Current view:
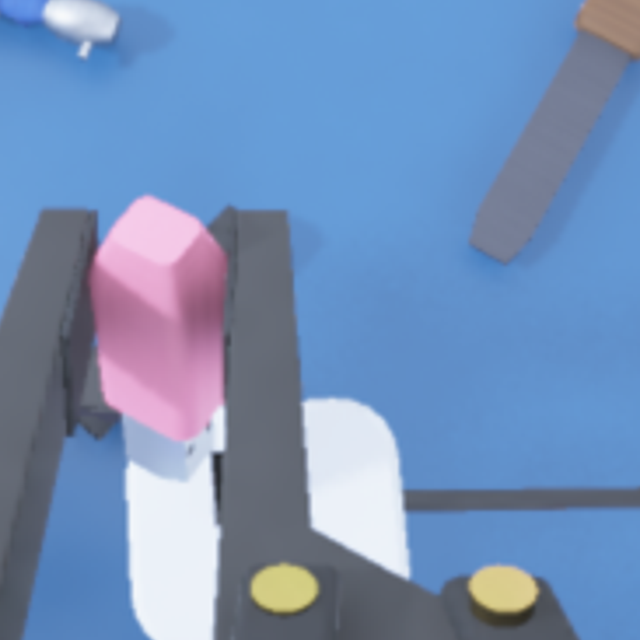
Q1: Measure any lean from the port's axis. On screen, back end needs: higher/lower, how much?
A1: Lower, 26°
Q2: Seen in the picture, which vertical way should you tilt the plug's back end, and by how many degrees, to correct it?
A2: Down, 26°
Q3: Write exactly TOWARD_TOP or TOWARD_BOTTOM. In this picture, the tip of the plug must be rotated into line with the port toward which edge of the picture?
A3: TOWARD_TOP
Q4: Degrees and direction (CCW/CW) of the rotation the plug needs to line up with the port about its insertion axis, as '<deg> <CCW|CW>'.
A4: 36 CCW
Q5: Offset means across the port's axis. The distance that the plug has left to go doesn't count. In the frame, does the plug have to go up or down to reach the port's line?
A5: It has to go down in the frame.
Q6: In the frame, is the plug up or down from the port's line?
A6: It's up from the line in the frame.
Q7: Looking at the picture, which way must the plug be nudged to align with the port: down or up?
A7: Down
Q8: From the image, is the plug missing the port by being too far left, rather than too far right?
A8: Yes
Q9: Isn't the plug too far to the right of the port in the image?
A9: No
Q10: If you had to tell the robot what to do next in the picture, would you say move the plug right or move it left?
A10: I'd say move it right.
